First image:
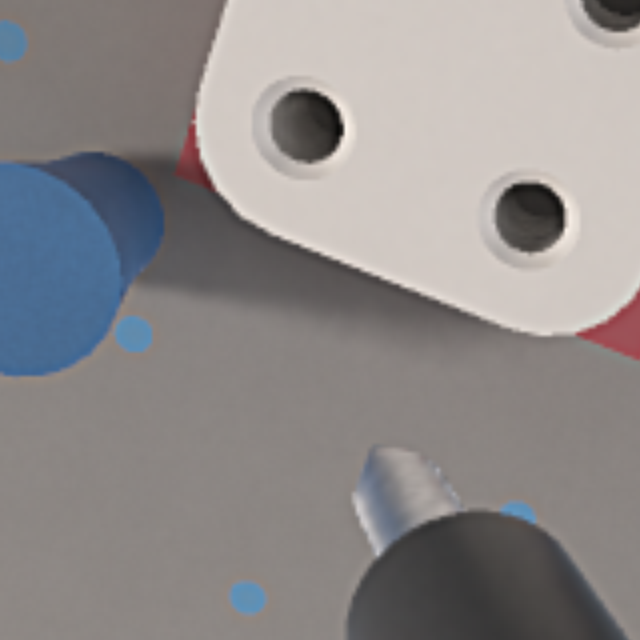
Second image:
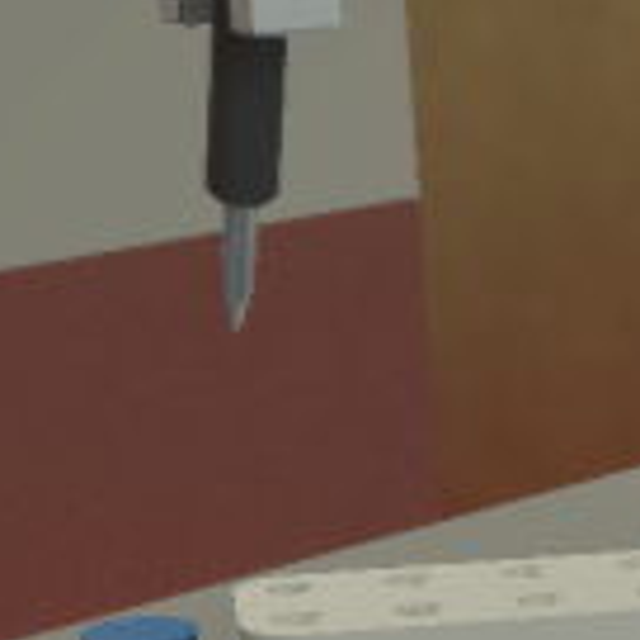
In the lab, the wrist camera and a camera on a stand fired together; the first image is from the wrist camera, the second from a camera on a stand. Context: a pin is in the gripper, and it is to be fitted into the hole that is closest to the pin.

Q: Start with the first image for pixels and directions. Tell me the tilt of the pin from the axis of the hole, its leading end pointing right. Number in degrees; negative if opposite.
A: -20
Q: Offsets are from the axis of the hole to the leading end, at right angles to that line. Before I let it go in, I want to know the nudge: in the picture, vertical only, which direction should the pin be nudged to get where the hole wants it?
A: Up
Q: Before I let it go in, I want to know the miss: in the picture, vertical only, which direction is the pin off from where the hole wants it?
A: Down
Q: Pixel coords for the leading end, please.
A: [376, 449]
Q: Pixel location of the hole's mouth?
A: [528, 220]
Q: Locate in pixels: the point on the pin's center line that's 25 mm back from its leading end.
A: [454, 598]
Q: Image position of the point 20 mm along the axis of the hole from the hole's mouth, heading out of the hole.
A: [507, 267]
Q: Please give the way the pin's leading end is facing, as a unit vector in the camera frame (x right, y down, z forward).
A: [-0.33, -0.32, 0.89]
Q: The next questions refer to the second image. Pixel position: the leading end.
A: [235, 329]
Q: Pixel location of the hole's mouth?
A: [297, 617]
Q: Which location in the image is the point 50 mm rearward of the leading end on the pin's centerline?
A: [247, 74]
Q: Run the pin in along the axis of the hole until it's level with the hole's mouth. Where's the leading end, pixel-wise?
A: [261, 615]
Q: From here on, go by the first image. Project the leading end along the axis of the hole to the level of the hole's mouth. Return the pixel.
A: [472, 268]
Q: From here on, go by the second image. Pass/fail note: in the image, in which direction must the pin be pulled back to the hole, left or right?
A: Right
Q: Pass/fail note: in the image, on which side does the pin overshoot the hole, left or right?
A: Left
